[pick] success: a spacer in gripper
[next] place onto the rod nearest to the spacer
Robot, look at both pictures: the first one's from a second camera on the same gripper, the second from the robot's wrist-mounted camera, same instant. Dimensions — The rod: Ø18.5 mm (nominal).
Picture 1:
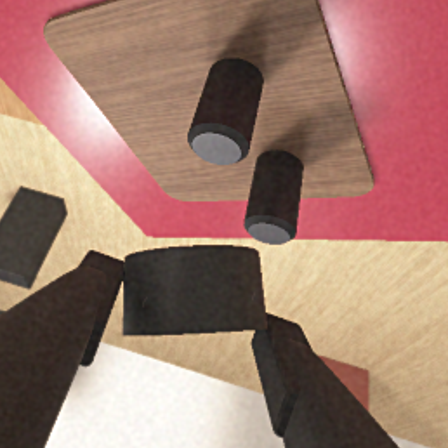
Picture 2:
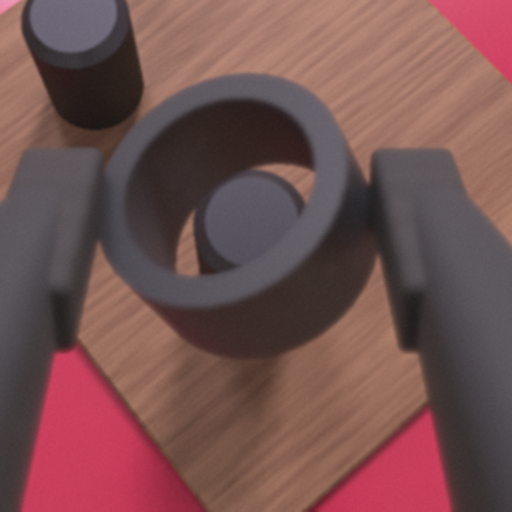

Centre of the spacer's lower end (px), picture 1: [191, 255]
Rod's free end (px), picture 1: [216, 149]
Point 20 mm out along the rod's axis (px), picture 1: [199, 209]
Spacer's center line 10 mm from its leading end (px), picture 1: [194, 307]
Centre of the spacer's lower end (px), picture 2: [262, 244]
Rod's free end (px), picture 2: [251, 220]
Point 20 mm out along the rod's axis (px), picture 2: [253, 179]
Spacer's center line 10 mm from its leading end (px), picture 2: [231, 202]
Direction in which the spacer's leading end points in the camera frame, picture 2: [0.35, 0.53, 0.77]
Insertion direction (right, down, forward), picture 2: [0.00, 0.36, 0.93]
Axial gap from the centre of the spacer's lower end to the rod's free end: 38.3 mm
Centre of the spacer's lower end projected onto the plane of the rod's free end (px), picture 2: [256, 311]
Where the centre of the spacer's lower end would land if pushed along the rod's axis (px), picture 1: [228, 119]
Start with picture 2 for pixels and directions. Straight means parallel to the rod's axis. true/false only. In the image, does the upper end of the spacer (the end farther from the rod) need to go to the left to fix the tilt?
false
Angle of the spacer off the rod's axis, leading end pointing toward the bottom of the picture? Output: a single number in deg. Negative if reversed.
13
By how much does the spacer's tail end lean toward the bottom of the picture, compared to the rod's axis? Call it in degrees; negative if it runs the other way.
-13
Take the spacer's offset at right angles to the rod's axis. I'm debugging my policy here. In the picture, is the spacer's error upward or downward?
Downward
